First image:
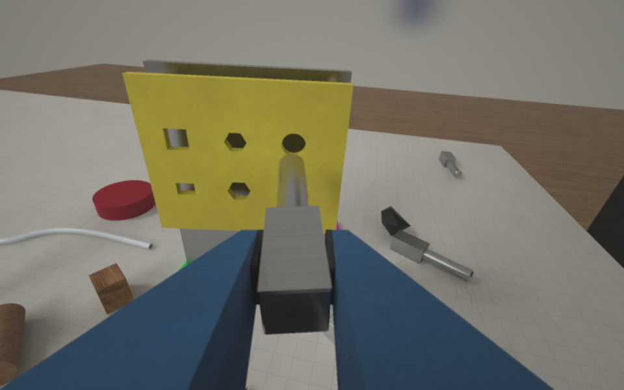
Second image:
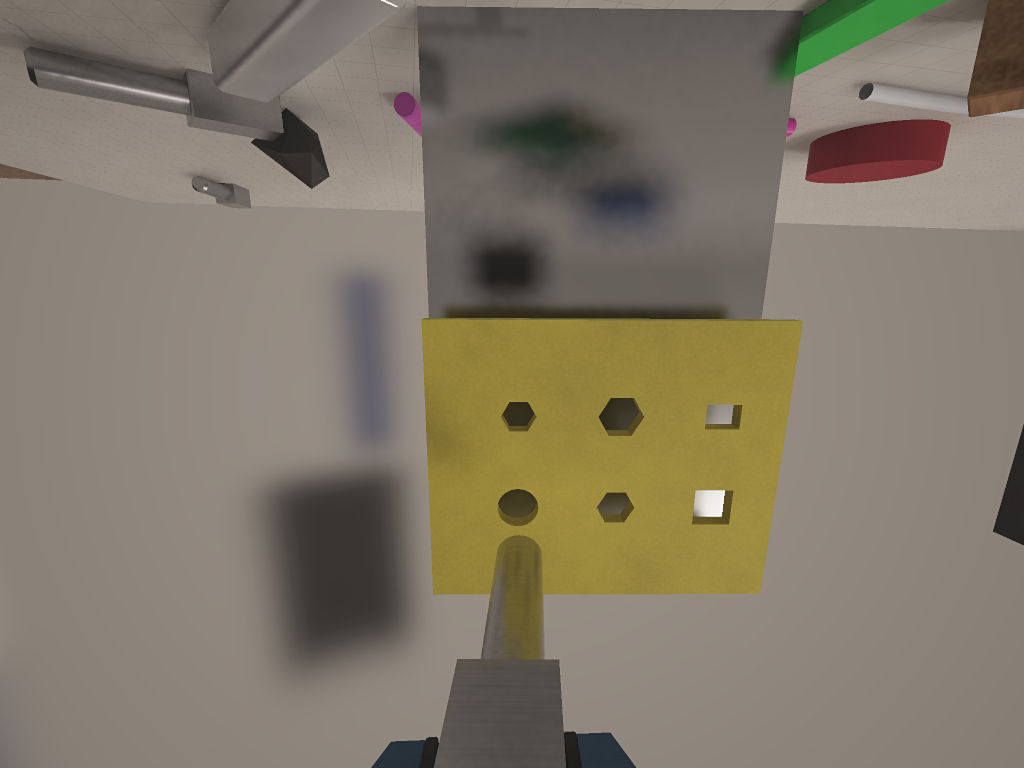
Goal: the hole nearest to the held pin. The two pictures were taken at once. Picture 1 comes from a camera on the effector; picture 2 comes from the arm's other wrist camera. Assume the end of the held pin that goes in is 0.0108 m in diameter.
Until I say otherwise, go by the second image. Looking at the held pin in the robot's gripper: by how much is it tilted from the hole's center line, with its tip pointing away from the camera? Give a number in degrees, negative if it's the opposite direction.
+3

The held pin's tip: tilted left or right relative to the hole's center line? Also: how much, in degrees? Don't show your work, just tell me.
right, 3°

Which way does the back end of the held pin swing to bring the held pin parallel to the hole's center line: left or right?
right
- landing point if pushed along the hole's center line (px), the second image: [517, 507]
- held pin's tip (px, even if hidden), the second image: [519, 552]
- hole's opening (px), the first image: [293, 145]
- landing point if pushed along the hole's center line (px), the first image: [293, 145]
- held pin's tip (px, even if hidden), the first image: [291, 163]
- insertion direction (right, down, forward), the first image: [0.00, -0.51, 0.86]
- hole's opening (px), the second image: [517, 507]
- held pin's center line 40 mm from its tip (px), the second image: [510, 700]
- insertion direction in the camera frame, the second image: [-0.01, -0.24, 0.97]
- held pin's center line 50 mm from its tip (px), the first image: [293, 249]
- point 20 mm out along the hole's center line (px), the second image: [519, 549]
